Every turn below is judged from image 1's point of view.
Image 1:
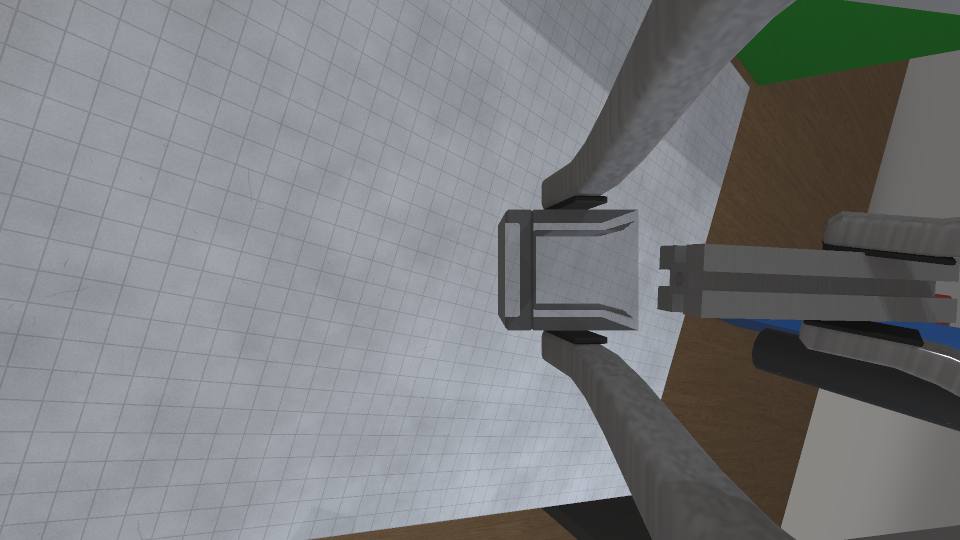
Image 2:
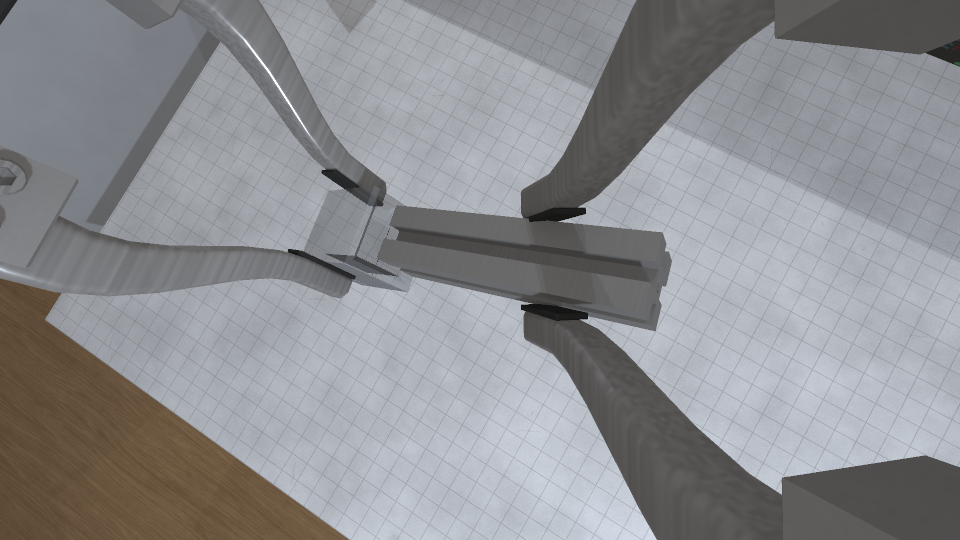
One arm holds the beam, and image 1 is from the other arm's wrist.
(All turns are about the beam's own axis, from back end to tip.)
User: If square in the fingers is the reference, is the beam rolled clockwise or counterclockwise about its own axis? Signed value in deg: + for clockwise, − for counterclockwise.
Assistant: -20
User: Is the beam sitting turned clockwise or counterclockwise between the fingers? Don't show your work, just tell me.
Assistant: Counterclockwise
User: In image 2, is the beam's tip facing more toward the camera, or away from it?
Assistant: Away
